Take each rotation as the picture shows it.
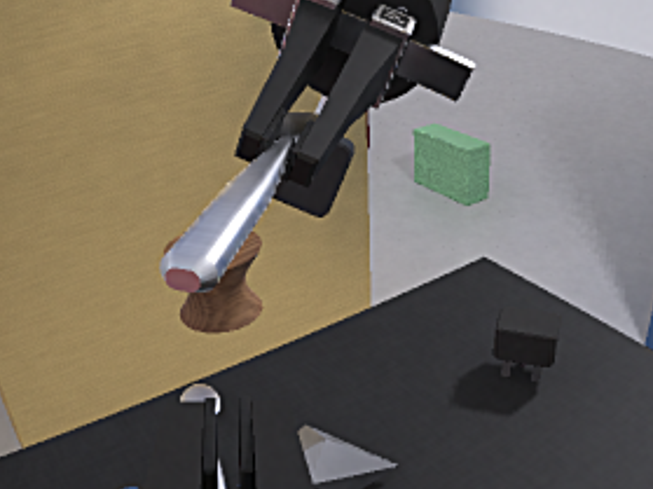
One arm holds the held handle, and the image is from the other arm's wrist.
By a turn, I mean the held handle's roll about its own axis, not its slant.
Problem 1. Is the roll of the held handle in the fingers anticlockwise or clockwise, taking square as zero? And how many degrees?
Anticlockwise, 18°
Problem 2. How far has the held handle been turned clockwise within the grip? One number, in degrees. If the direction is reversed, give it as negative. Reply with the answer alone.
-18
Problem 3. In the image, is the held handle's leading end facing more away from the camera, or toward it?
Toward
